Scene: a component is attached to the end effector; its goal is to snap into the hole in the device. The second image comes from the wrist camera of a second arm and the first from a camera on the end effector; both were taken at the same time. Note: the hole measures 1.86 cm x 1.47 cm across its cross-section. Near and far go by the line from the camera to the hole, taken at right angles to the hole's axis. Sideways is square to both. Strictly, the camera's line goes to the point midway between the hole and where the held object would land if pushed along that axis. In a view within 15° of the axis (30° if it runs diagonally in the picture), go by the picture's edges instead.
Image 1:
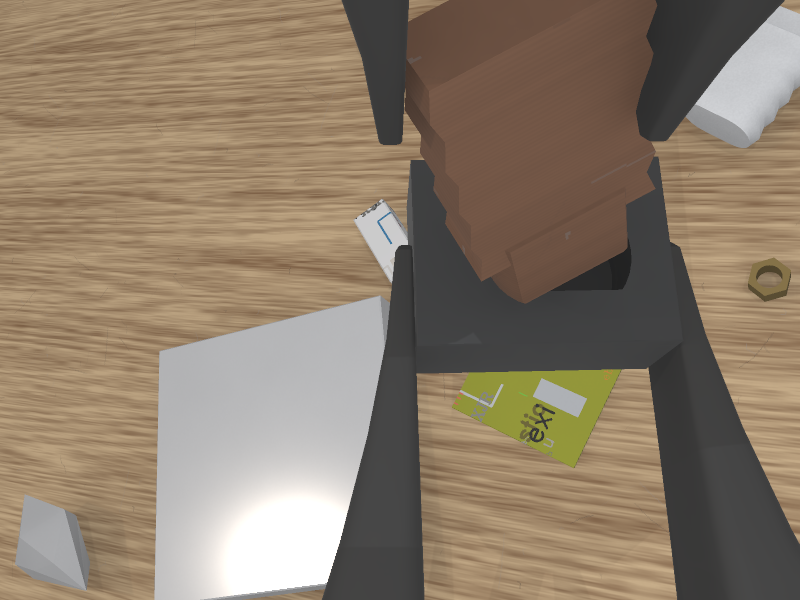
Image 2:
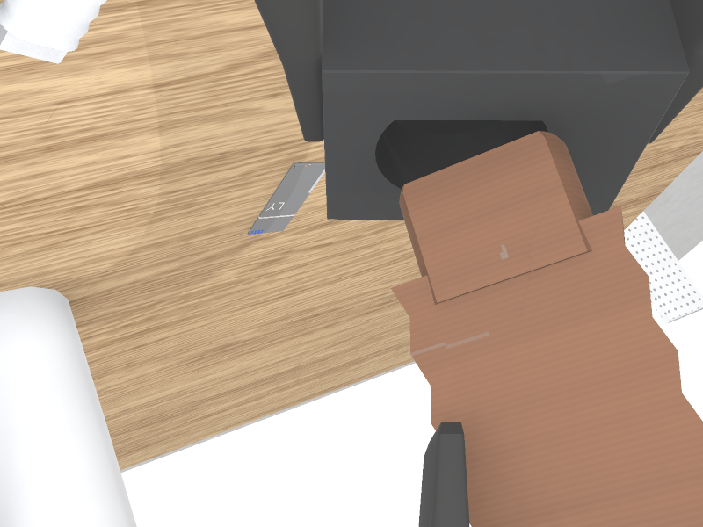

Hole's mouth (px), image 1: (561, 252)
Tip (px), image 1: (555, 250)
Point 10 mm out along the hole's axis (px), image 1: (578, 222)
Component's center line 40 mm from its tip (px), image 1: (513, 10)
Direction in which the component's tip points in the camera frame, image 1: [0.25, 0.49, 0.84]
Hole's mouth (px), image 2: (461, 152)
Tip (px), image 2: (479, 171)
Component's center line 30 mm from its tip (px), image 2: (577, 455)
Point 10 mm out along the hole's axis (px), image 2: (468, 232)
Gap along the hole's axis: 3.1 mm
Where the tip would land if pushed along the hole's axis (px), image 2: (476, 147)
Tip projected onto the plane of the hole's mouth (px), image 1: (550, 258)
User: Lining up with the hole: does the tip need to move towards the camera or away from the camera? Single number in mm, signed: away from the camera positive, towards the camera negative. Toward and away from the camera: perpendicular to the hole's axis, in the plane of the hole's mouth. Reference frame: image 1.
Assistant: 1.6
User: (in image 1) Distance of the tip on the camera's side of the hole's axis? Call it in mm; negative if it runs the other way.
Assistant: 1.6
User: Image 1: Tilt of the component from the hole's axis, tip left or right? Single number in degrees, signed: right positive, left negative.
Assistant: 20
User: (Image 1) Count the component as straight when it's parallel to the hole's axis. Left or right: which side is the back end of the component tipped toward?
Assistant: Left
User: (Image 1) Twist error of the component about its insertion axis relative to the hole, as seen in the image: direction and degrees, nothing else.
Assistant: counterclockwise 24°
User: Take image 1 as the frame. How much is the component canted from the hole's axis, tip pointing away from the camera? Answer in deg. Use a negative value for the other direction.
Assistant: -3
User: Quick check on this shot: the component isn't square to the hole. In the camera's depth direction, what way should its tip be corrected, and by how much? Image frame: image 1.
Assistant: Away from the camera, 3°
